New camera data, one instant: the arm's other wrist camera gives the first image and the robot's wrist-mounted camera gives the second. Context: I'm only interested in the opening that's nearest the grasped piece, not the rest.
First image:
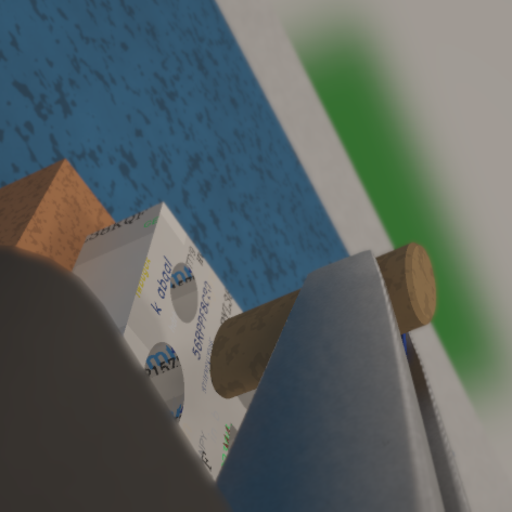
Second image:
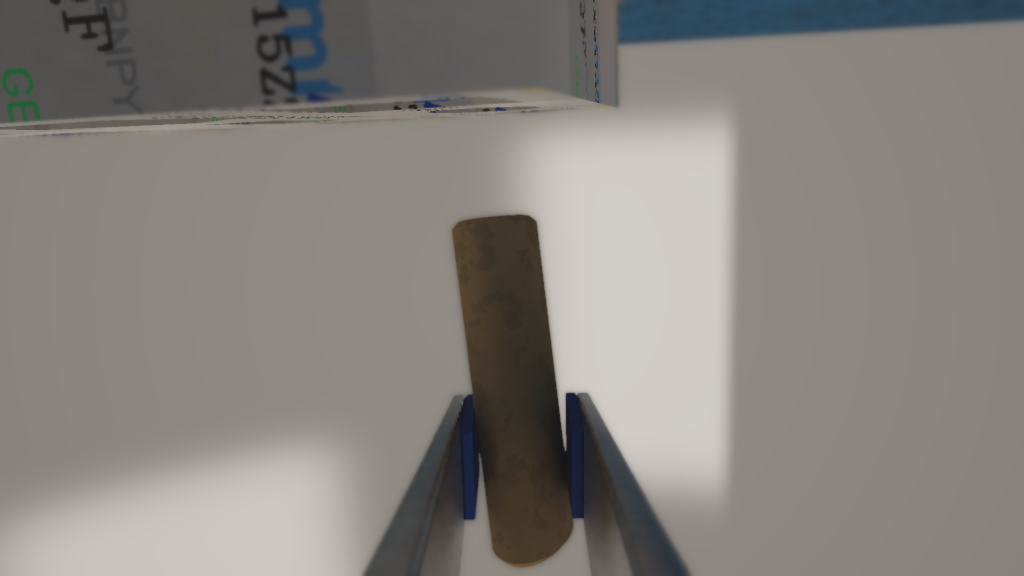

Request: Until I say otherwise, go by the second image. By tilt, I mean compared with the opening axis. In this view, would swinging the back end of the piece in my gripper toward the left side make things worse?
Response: No
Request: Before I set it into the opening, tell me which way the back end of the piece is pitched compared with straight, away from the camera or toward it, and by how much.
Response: Toward the camera by 10°
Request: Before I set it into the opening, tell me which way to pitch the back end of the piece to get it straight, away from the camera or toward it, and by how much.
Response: Away from the camera by 10°
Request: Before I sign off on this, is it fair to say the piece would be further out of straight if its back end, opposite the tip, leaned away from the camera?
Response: No
